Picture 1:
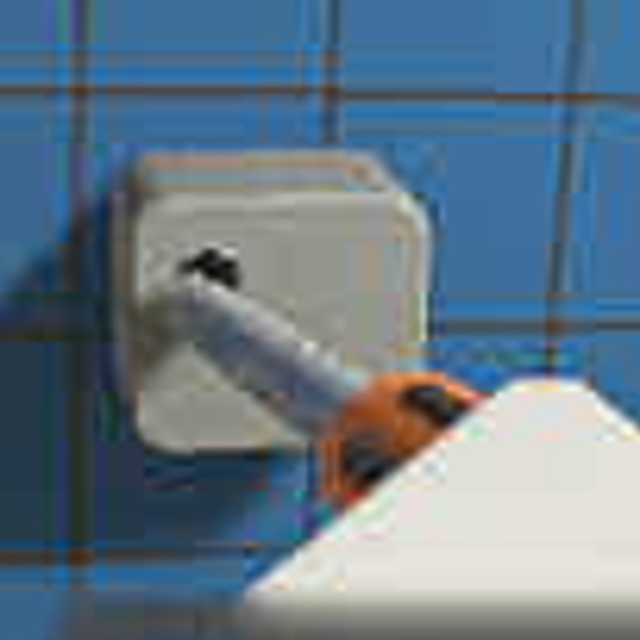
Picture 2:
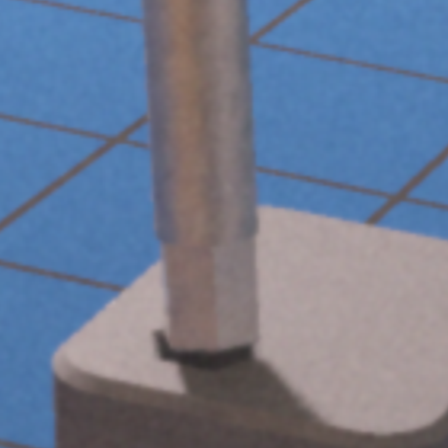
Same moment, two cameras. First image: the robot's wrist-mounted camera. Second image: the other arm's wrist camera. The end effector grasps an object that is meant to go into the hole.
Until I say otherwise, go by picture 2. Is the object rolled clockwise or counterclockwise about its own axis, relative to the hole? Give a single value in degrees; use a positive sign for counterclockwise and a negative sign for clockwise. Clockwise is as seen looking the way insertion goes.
+2
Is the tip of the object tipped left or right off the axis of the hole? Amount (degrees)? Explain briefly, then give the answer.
Tip at (212, 341)
20 mm back along its center line: (201, 121)
If it were straight, that would be at (213, 133)
The difference has a component of 12.9 px left
At about 11.71 px/mm, that's 12.9 / 11.71 = 1.1 mm
Its back end leans asin(1.1 / 20) = 3° that way, so its tip points right
Answer: 3 degrees right
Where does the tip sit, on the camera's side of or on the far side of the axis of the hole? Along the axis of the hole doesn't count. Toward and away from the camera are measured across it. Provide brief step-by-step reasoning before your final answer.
Picture 2: tip at (212, 341), hole at (206, 343)
Picture 1: tip at (187, 303), hole at (207, 285)
Let g be the gap along the axis, d the offset away from picture 2's camera, and s the offset to the right in picture 2
s ≈ 0.5 mm
In picture 2 it looks 0.2 mm out along the axis: 0.89 g + 0.45 d = 0.2
In picture 1 it looks -3.4 mm across the axis (right is positive): 1.0 d + 0.05 s = -3.4
Solving: g = 2.0 mm, d = -3.4 mm
Answer: camera's side
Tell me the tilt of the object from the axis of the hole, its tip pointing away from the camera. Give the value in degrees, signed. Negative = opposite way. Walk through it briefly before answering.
If it were straight, the object would be seen about 63° from end-on
It's seen about 73° from end-on
Its back end leans 73 - 63 = 10° away from the camera, so its tip points towards the camera
Answer: -10
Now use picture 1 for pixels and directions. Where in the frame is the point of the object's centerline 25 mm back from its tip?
(235, 337)
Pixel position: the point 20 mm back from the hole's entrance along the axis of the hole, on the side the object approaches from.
(225, 330)
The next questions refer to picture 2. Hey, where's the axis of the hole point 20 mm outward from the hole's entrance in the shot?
(207, 138)
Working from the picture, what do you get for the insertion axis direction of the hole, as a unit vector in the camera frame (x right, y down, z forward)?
[-0.07, 0.89, 0.44]
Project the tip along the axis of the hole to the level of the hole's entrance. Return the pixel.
(212, 360)
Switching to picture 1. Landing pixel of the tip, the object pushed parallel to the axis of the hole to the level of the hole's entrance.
(186, 299)
